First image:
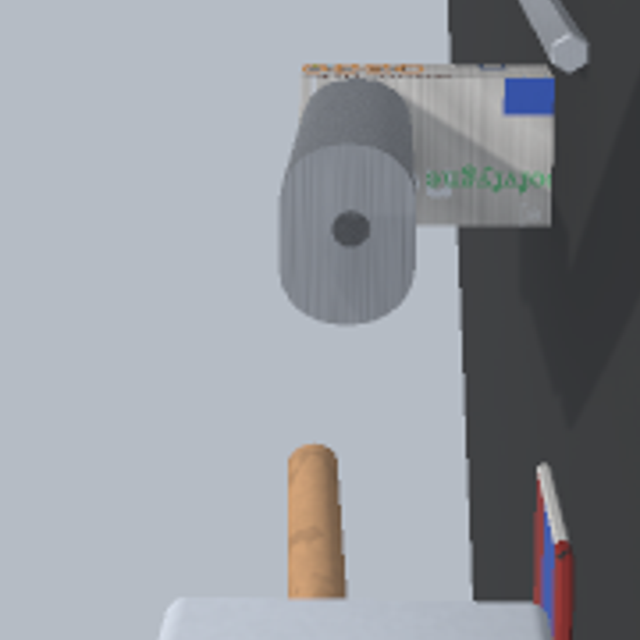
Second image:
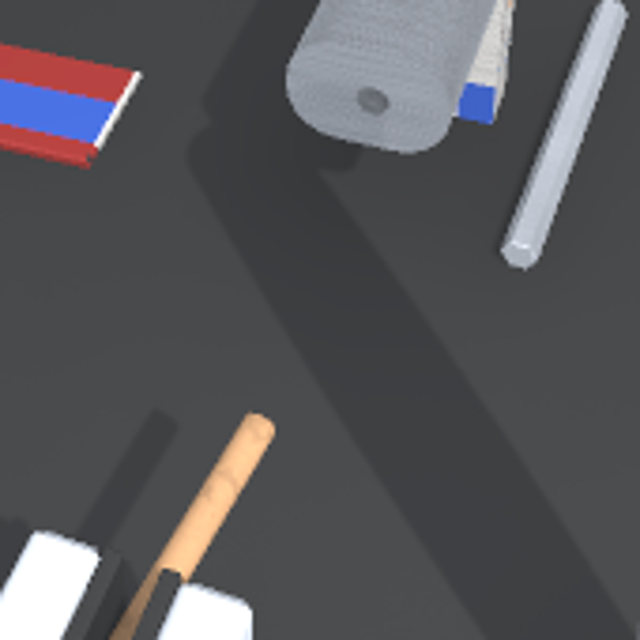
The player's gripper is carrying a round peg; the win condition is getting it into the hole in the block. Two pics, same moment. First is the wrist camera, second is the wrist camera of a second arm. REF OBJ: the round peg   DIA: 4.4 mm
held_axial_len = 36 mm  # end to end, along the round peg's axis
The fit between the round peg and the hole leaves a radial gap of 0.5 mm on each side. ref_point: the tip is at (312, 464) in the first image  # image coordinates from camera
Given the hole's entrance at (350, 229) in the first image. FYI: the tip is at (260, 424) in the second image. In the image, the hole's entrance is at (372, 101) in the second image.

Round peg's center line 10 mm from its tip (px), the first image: (316, 552)
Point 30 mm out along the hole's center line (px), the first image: (342, 319)
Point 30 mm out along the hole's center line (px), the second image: (316, 225)
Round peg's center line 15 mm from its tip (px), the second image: (205, 516)
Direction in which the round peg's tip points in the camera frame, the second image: [0.51, -0.60, 0.61]
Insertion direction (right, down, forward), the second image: [0.39, -0.56, 0.73]
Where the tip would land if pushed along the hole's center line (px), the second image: (398, 102)
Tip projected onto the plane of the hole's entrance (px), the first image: (344, 201)
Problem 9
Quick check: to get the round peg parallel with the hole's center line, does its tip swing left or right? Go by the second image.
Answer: Left
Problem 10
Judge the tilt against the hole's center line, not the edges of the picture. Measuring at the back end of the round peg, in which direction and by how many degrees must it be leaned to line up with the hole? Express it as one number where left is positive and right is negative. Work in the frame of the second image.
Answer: -7°
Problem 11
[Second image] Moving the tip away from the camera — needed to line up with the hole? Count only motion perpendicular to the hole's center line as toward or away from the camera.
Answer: Yes
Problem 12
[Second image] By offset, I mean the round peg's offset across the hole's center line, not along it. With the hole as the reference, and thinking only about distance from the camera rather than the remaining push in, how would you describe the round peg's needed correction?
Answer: Further from the camera
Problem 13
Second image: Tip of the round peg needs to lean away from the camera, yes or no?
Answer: Yes
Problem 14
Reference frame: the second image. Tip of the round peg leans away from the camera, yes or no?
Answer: No
